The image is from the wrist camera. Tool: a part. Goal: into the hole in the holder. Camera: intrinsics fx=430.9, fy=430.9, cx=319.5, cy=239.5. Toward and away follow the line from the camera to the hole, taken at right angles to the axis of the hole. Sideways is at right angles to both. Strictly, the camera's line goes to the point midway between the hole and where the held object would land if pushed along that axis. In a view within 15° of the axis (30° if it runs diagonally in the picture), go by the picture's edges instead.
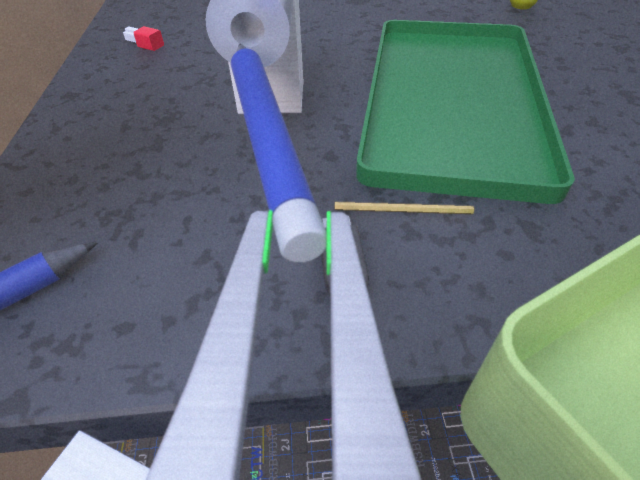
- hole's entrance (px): (247, 29)
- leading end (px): (240, 44)
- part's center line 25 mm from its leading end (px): (246, 65)
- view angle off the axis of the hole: 23 degrees
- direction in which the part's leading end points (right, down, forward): [-0.26, -0.71, 0.65]
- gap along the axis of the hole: 6.5 mm
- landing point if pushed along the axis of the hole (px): (241, 39)
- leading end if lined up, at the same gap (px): (246, 35)

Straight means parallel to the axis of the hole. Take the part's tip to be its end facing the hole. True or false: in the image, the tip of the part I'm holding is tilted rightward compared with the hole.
False

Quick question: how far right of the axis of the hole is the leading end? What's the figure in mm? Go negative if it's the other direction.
-1.5

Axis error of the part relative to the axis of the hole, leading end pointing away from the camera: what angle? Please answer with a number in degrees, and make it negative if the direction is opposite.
6

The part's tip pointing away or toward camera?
away

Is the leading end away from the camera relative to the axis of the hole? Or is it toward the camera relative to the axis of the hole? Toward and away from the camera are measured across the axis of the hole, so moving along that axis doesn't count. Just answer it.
away

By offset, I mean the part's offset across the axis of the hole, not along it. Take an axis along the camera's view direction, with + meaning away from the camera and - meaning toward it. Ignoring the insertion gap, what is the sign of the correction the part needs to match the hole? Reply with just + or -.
-
